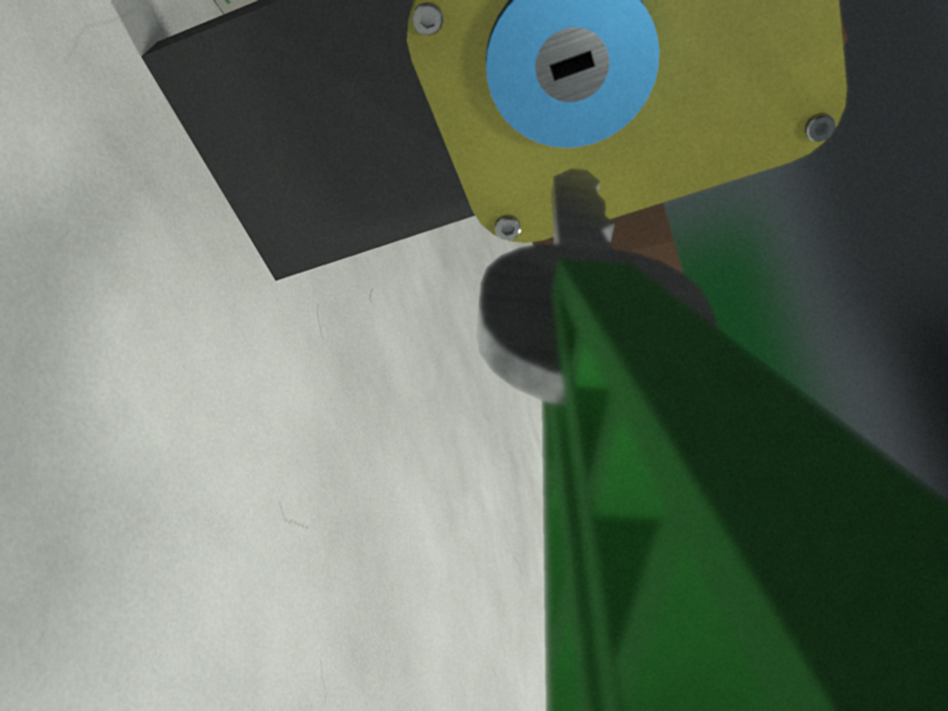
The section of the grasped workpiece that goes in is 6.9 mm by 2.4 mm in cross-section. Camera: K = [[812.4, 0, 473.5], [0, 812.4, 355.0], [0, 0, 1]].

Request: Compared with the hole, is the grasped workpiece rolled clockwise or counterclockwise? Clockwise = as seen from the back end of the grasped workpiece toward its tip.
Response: clockwise
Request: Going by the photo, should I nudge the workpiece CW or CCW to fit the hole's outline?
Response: Nudge it 25° CCW.
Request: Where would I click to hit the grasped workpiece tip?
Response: [577, 177]
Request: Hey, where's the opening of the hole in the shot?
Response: [572, 65]
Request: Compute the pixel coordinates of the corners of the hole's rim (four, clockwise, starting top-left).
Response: [549, 65], [590, 49], [595, 66], [554, 81]
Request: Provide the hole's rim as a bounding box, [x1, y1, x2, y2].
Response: [549, 49, 595, 81]
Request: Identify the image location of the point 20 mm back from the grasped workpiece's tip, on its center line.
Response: [587, 255]
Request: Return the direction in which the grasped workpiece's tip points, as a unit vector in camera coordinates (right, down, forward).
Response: [0.05, -0.61, 0.79]
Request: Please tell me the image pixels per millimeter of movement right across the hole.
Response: 5.9
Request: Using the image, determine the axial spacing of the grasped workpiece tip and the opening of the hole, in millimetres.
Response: 43.3 mm
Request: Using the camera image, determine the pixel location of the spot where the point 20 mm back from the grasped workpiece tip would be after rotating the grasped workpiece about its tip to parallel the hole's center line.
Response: [594, 253]
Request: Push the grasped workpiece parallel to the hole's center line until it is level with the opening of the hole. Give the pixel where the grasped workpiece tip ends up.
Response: [553, 71]
